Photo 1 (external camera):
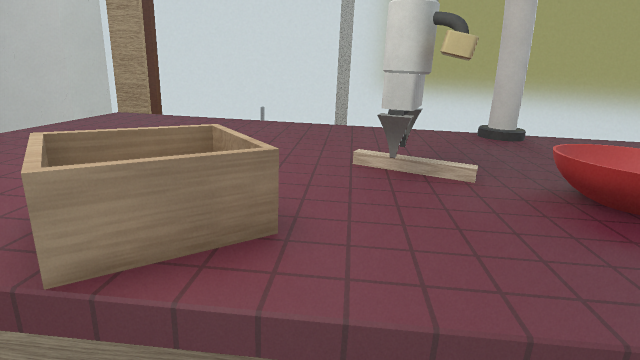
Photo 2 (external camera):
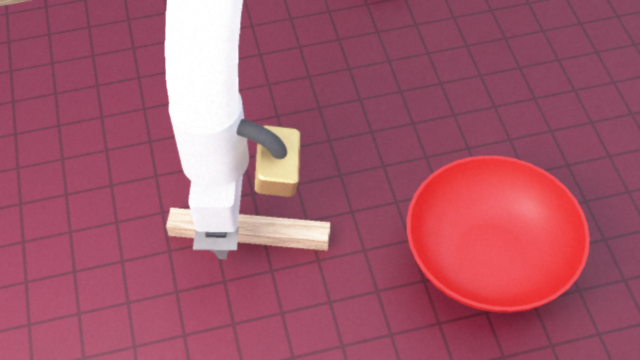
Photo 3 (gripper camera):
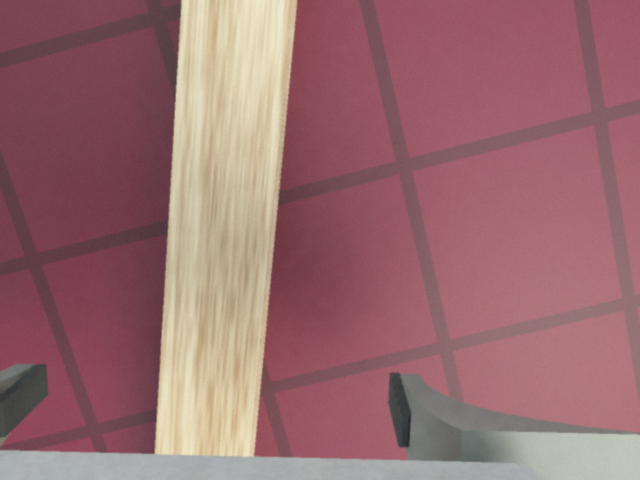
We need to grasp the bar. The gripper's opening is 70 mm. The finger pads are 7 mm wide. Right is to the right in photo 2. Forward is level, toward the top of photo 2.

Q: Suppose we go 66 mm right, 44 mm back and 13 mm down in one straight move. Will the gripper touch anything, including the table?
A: Yes.
